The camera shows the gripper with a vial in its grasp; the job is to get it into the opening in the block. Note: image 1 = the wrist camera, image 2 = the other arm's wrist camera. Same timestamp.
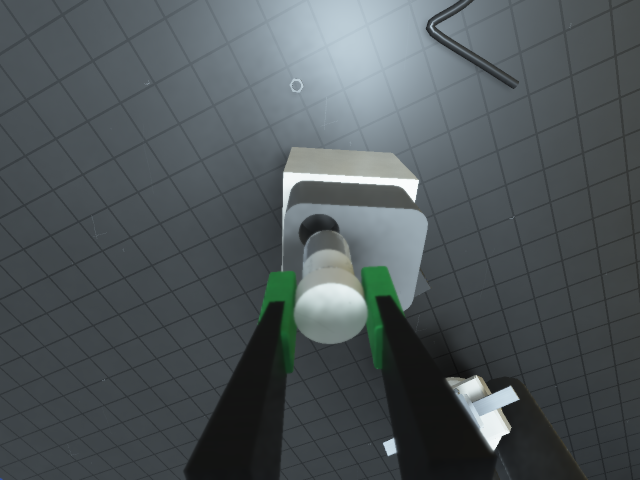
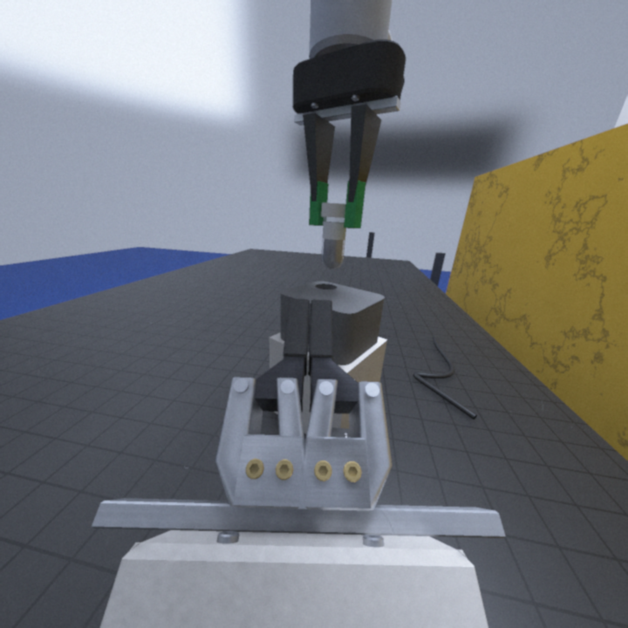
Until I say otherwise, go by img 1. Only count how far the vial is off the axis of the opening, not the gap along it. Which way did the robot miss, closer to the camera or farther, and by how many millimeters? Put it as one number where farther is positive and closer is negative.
-2 mm
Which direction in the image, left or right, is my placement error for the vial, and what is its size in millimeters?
Right, 3 mm
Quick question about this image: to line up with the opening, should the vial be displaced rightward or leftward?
It should be displaced leftward.
